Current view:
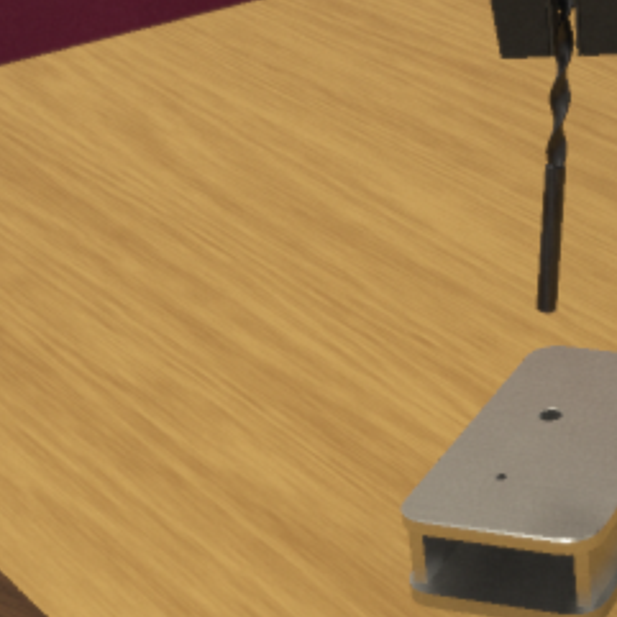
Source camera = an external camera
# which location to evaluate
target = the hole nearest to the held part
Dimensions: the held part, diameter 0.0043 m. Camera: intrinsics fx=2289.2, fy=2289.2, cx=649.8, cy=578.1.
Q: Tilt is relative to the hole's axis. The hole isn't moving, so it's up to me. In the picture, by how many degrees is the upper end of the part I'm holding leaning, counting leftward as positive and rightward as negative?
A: -8°
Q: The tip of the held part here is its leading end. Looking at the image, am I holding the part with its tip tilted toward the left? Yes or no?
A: Yes
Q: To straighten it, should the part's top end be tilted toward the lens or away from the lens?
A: Toward the lens, 7 degrees.
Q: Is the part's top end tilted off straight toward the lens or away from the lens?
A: Away from the lens, 7 degrees.
